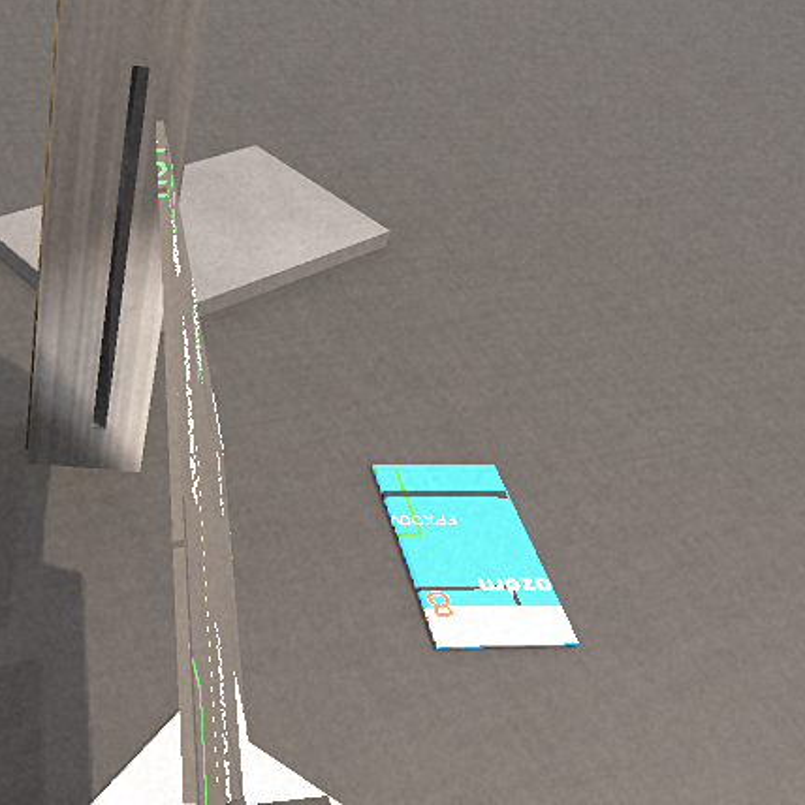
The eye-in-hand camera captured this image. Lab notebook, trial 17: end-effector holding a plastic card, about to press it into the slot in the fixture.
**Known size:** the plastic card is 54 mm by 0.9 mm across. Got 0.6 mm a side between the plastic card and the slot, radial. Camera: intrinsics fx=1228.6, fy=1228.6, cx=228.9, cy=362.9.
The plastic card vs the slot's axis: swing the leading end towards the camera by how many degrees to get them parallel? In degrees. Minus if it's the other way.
-6.4

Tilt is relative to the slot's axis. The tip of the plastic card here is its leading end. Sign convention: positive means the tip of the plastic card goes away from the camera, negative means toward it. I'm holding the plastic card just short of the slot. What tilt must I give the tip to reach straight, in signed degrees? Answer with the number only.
6.4

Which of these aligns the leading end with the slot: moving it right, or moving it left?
left

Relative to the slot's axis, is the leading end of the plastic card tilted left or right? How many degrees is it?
left, 0.9°

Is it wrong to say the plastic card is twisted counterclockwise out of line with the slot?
No

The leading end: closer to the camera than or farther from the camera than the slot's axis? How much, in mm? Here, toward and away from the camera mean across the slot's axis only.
farther, 1 mm
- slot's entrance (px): [117, 266]
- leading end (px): [193, 303]
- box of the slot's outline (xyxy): [92, 68, 149, 427]
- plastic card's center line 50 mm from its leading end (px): [216, 643]
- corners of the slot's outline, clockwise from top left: [132, 68], [149, 70], [106, 427], [92, 426]
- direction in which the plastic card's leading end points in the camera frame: [-0.07, -0.69, 0.72]
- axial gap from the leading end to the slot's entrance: 7 mm
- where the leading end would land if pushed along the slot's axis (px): [191, 273]
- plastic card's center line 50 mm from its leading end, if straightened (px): [209, 606]
